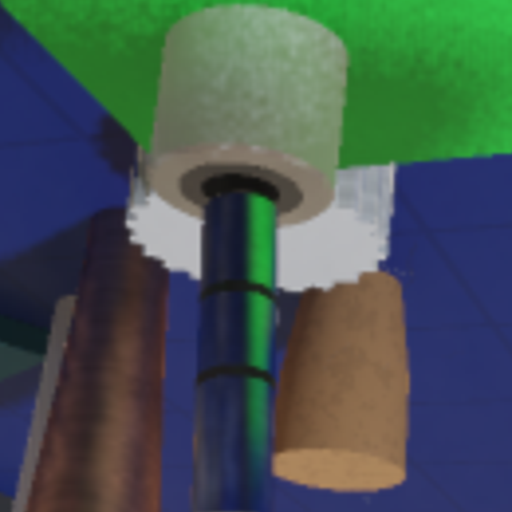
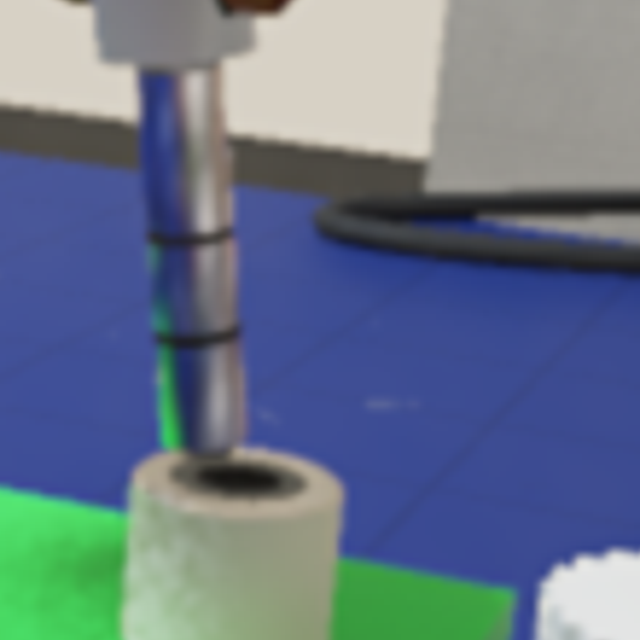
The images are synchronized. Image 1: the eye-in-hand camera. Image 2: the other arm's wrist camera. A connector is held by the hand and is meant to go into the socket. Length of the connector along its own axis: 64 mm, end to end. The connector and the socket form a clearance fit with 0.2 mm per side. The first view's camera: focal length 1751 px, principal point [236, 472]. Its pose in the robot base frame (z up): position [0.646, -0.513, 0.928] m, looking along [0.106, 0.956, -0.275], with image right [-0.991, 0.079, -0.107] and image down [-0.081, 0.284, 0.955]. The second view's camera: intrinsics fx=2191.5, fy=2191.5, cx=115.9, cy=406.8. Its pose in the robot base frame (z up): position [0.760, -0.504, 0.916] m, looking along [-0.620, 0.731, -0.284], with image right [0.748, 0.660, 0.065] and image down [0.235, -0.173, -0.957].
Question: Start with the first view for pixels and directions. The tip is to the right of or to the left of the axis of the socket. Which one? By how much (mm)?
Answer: 0 mm
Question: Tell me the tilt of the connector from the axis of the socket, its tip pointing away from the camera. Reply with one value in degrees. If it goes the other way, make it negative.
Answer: 7
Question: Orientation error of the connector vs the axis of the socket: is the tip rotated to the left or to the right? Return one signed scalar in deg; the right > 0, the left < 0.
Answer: -4
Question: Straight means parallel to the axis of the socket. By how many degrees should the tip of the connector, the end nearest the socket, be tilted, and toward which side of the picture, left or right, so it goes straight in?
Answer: 4° to the right
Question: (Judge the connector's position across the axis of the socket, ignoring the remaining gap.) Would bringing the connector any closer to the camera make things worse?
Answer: Yes
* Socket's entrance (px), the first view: [240, 191]
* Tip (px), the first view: [240, 203]
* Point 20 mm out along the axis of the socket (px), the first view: [214, 412]
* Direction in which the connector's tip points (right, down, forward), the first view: [0.02, -0.92, 0.39]
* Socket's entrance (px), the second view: [238, 478]
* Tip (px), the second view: [206, 450]
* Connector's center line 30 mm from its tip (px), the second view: [176, 52]
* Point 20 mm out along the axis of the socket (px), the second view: [260, 222]
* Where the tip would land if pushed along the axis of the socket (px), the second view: [203, 485]
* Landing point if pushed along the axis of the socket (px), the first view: [244, 173]
